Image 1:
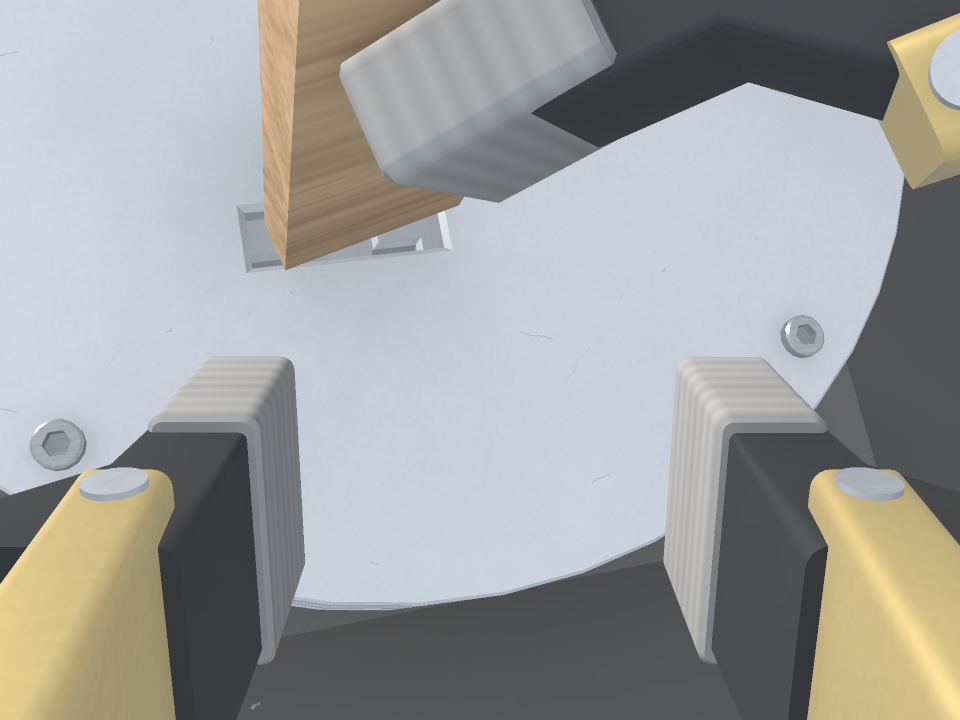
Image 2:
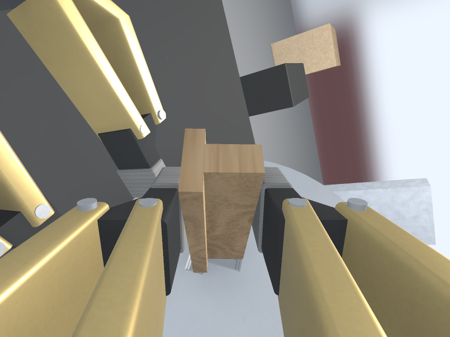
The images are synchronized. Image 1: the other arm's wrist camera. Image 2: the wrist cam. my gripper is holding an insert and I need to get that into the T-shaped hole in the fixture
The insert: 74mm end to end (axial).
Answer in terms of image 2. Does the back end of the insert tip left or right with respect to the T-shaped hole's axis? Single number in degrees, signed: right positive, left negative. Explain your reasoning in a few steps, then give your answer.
Tip at (218, 248)
50 mm back along its center line: (220, 198)
If it were straight, that would be at (233, 202)
The difference has a component of 13.1 px left
At about 2.68 px/mm, that's 13.1 / 2.68 = 4.9 mm
Its back end leans asin(4.9 / 50) = 6° that way, so its tip points right
Answer: -6

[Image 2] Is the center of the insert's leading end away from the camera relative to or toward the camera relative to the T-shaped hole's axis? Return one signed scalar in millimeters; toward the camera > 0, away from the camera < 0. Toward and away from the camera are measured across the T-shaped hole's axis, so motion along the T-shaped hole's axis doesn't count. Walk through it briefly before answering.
Image 2: tip at (218, 248), T-shaped hole at (217, 251)
Image 1: tip at (337, 152), T-shaped hole at (336, 167)
Let g be the gap along the axis, d the offset away from image 2's camera, and s the offset to the right in image 2
s ≈ -0.1 mm
In image 2 it looks 1.6 mm out along the axis: 0.33 g + 0.94 d = 1.6
In image 1 it looks 1.9 mm out along the axis: 0.44 g - 0.19 d + 0.87 s = 1.9
Solving: g = 4.6 mm, d = 0.1 mm
Answer: -0.1

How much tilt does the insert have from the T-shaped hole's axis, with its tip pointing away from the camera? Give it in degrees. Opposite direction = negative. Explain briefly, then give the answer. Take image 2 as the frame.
If it were straight, the insert would be seen about 20° from end-on
It's seen about 21° from end-on
Its back end leans 21 - 20 = 1° away from the camera, so its tip points toward the camera
Answer: -1

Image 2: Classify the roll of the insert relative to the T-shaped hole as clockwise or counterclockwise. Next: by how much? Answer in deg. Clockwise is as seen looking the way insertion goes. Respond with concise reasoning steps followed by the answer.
Across its tip, its midline runs from (194, 248) to (242, 248)
Matched to the T-shaped hole, that would run from (195, 242) to (241, 254)
So it's rolled about 15° counterclockwise
Answer: counterclockwise, 15°
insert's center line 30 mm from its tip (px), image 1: (356, 43)
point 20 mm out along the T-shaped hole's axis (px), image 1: (345, 90)
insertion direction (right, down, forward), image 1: [-0.20, 0.26, 0.94]
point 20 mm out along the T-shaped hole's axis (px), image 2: (222, 237)
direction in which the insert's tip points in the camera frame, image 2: [-0.02, 0.61, 0.79]
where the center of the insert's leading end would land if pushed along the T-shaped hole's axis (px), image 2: (217, 251)
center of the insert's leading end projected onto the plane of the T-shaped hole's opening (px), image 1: (335, 167)
